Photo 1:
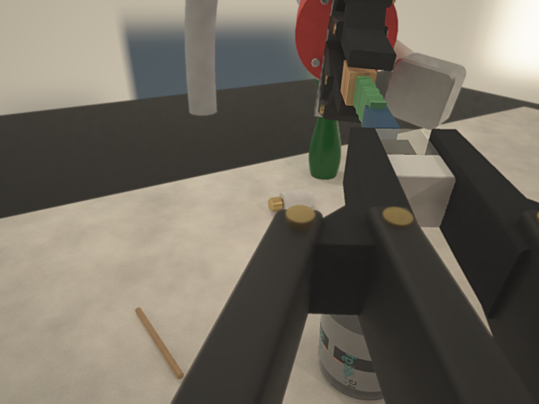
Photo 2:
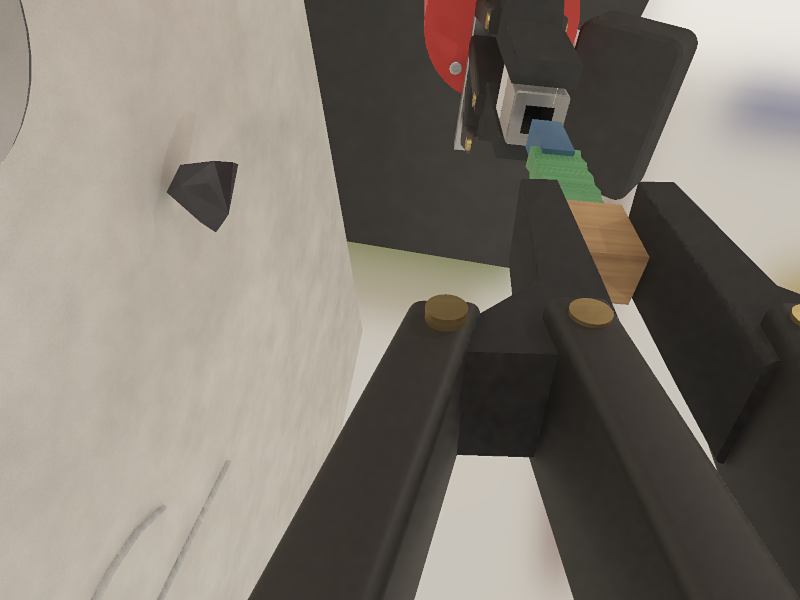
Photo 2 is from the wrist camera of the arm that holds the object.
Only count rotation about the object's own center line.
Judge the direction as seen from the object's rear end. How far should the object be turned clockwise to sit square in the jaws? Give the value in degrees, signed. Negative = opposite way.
-4

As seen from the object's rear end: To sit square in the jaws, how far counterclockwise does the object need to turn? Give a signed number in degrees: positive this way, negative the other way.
4
